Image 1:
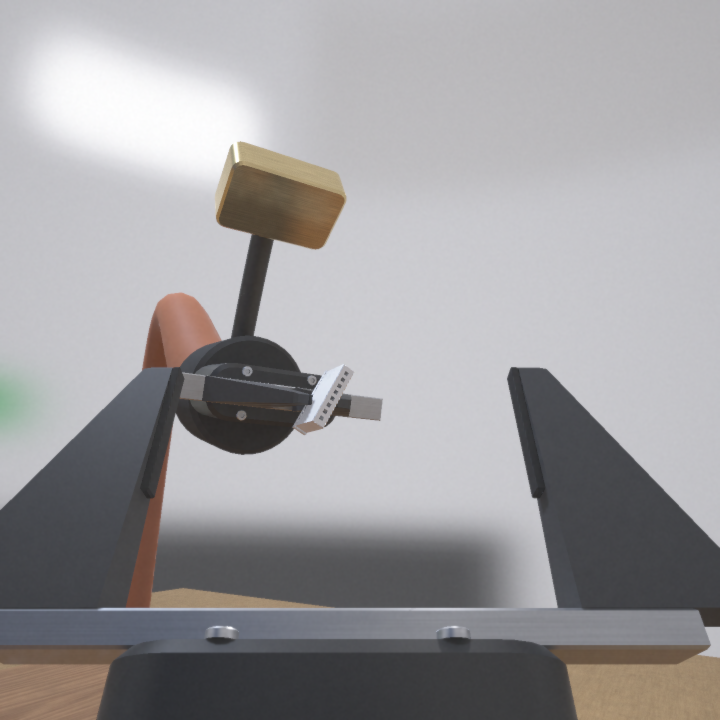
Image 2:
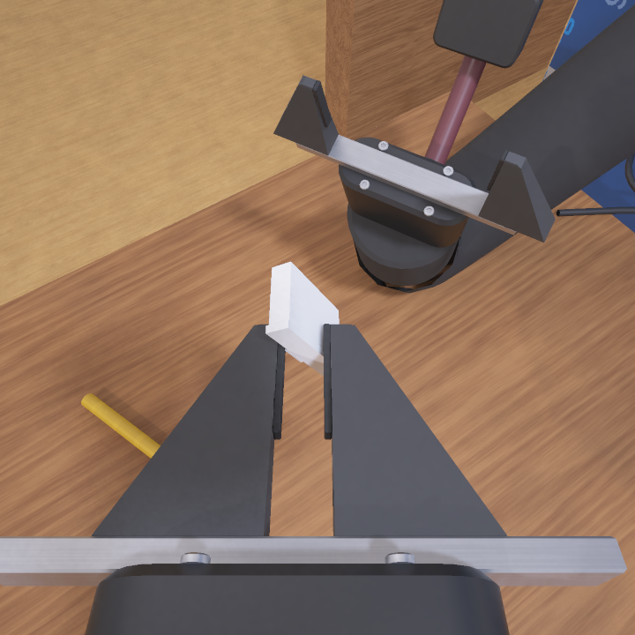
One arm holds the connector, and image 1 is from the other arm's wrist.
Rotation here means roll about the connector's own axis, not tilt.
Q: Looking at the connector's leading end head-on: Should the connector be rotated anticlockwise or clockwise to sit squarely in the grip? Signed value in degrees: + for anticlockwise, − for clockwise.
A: +28
